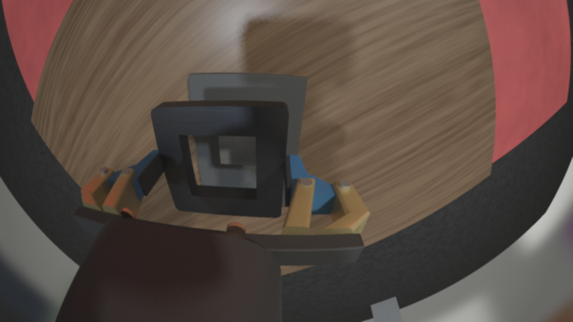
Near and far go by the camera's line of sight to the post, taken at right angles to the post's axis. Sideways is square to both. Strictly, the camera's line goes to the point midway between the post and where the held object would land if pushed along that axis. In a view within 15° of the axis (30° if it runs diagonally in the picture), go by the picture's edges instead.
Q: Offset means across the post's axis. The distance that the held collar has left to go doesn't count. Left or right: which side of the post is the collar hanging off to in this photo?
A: left
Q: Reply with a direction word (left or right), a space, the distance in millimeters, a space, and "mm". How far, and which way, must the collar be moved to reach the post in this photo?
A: right 6.1 mm
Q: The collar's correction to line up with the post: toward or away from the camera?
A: Away
